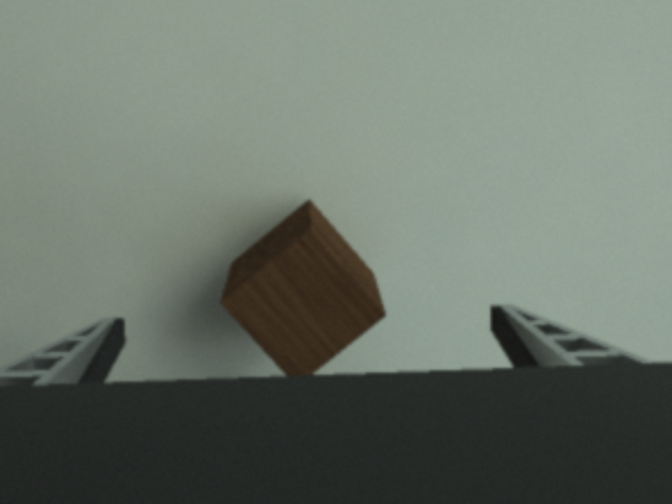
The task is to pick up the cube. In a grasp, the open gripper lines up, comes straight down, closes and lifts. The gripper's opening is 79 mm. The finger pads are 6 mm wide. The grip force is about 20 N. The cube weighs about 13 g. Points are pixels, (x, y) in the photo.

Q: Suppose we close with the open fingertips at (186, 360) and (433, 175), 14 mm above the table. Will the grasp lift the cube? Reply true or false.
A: true
